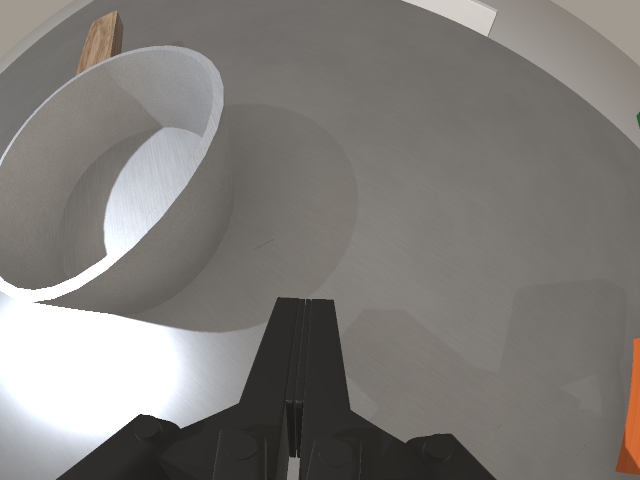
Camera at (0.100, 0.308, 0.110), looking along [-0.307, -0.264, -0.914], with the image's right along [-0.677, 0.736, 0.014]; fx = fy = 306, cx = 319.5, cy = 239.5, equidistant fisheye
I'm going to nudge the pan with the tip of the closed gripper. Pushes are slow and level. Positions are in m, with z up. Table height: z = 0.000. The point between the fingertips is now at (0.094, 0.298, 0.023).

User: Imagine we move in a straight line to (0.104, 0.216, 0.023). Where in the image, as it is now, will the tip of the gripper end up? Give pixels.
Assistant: (133, 191)

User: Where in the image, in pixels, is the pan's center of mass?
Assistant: (113, 172)

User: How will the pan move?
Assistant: It slides along with almost no turn.
